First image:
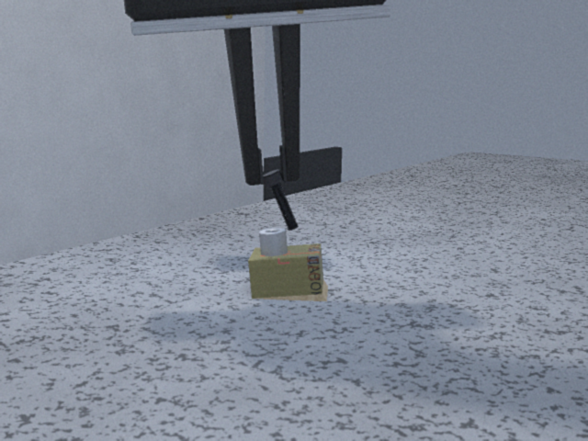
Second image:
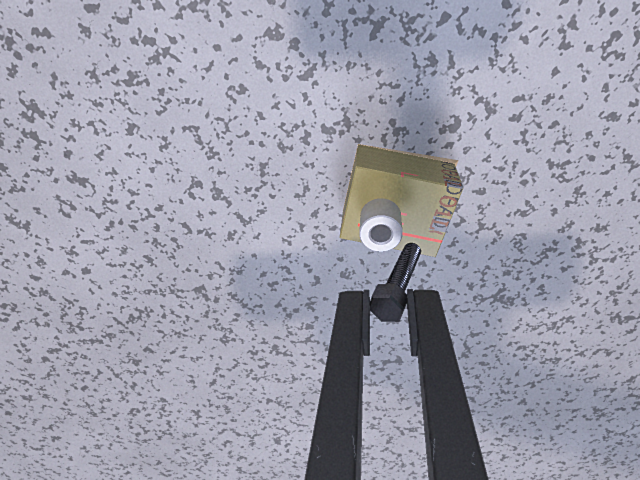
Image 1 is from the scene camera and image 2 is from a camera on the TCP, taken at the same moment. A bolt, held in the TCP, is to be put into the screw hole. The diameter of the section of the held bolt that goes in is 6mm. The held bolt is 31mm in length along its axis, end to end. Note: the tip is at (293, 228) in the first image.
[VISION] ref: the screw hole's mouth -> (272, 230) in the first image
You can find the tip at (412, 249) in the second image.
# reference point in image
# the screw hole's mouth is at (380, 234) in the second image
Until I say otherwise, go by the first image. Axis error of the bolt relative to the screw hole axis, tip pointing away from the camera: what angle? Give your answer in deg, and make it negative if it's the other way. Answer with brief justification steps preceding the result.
If it were straight, the bolt would be seen about 79° from end-on
It's seen about 78° from end-on
Its rear end leans 79 - 78 = 1° nearer to the camera, so its tip points further from the camera
=> 1
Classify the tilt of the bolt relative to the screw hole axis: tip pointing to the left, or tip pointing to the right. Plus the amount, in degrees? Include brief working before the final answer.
Tip at (293, 228)
30 mm back along its center line: (271, 174)
If it were straight, that would be at (288, 170)
The difference has a component of 17.8 px to the left
At about 1.98 px/mm, that's 17.8 / 1.98 = 9.0 mm
Its rear end leans asin(9.0 / 30) = 17° that way, so its tip points to the right
=> right, 17 degrees
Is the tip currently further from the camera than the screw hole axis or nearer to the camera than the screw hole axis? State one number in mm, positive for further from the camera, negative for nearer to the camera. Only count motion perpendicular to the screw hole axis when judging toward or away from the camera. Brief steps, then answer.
The first image: tip at (293, 228), screw hole at (272, 230)
The second image: tip at (412, 249), screw hole at (380, 234)
Let g be the gap along the axis, d the offset away from the first image's camera, and s the offset to the right in the first image
s ≈ 10.9 mm
In the first image it looks 0.2 mm out along the axis: 0.98 g + 0.19 d = 0.2
In the second image it looks 5.2 mm out along the axis: 0.54 g - 0.83 d + 0.14 s = 5.2
Solving: g = 0.9 mm, d = -3.8 mm
=> -3.8
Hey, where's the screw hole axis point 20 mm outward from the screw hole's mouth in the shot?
(269, 192)
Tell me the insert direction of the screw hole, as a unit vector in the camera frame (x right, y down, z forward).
[0.08, 0.98, 0.18]
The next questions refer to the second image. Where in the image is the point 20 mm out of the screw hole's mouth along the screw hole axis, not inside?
(381, 272)
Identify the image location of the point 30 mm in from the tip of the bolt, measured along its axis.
(386, 307)
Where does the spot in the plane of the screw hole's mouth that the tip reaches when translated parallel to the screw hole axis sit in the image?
(412, 248)
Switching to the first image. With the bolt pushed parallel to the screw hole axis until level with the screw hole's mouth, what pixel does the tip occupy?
(293, 230)
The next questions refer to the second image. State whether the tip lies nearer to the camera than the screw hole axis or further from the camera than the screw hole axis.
further
